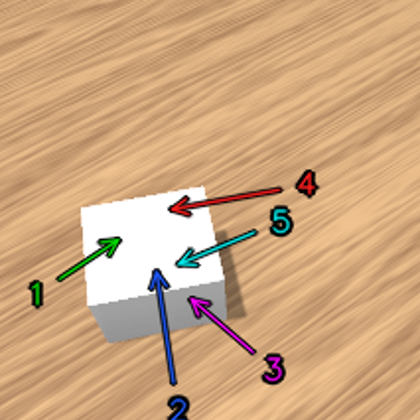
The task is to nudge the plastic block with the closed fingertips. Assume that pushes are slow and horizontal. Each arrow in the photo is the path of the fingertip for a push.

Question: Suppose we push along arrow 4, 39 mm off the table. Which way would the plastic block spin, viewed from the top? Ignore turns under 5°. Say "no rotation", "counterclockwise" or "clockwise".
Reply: counterclockwise
